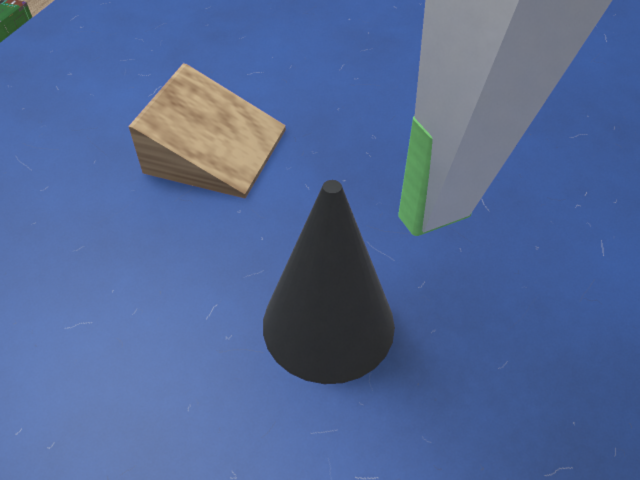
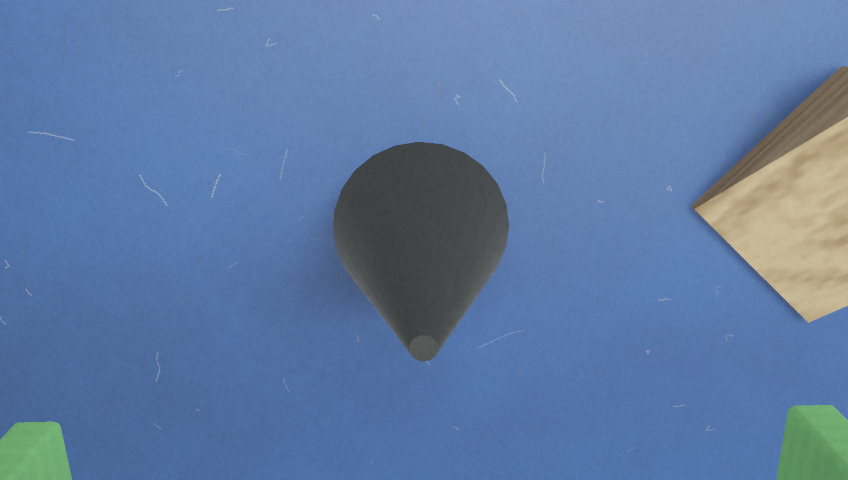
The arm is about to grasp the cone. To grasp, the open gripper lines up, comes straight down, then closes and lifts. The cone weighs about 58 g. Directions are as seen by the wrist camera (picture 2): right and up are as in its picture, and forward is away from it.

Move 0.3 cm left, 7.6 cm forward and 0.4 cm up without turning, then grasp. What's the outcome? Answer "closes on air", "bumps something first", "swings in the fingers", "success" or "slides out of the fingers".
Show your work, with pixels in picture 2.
Open fingertips: [206, 351] and [618, 342]
Their height above the table: 4.6 cm
Way in: clear.
The fingers overlap it by 0.5 cm from their tips.
They meet a corner or a slope.
That's too steep for friction to hold.
Answer: slides out of the fingers
